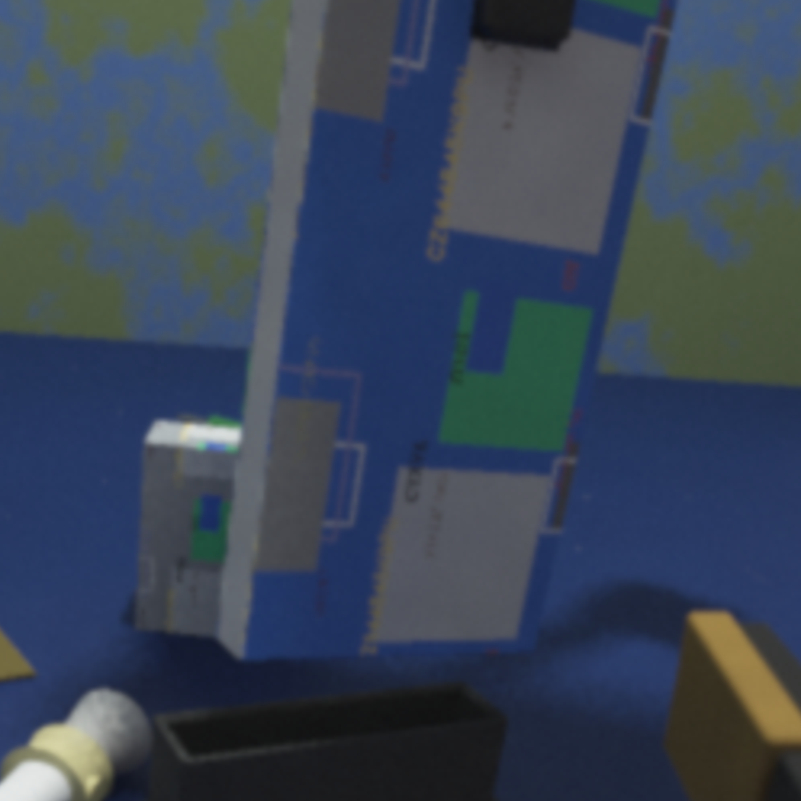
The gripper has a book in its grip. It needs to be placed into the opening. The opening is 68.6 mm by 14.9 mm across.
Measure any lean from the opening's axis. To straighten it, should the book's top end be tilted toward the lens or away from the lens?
Toward the lens, 5 degrees.

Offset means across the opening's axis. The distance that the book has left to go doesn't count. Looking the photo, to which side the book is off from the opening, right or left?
Right

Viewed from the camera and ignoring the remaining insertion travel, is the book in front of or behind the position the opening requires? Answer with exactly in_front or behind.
behind

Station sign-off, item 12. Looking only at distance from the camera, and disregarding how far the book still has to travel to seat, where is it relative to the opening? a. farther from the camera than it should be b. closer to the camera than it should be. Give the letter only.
a

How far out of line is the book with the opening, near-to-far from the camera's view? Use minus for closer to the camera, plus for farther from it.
+6.4 mm
